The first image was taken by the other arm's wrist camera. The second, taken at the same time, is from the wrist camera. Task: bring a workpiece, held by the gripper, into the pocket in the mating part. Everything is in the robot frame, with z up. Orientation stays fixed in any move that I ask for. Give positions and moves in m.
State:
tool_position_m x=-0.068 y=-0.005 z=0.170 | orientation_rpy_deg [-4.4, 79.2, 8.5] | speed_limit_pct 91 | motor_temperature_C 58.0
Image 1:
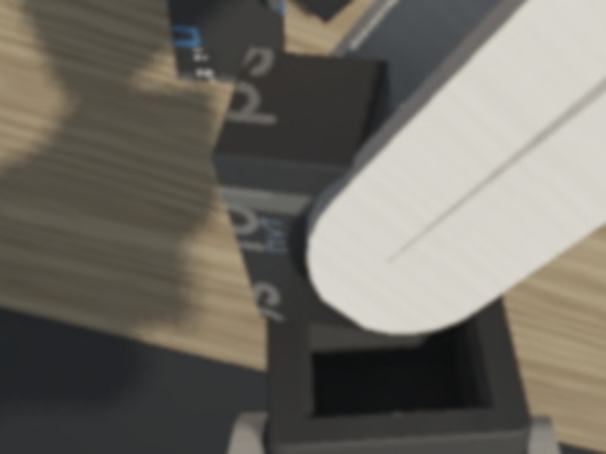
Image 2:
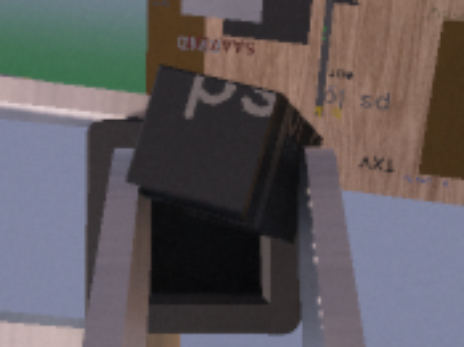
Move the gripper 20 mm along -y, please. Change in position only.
x=0.000 y=-0.020 z=0.000
